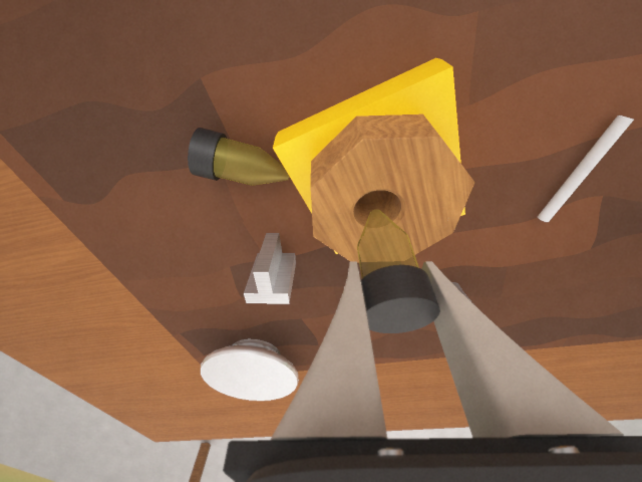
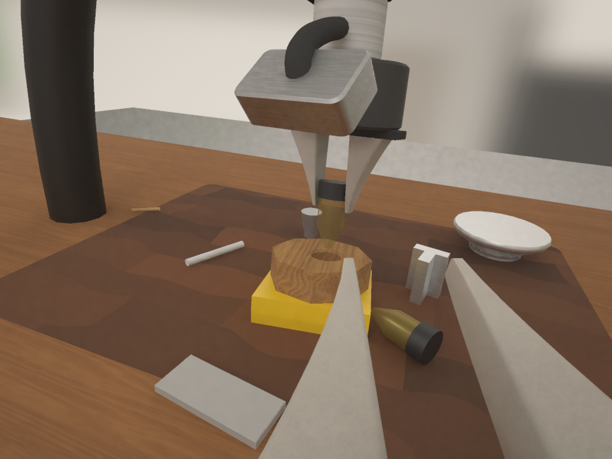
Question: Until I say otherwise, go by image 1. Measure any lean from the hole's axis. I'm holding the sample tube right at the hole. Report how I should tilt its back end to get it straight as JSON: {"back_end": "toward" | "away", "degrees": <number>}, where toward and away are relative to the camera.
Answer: {"back_end": "toward", "degrees": 3}
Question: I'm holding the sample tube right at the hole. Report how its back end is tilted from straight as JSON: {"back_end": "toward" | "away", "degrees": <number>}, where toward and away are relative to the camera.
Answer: {"back_end": "away", "degrees": 3}
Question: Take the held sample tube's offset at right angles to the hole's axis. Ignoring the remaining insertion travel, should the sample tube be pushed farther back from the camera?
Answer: Yes.
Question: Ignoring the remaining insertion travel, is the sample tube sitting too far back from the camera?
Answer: No.
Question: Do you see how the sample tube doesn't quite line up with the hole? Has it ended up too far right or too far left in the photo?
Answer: It's ended up too far left.
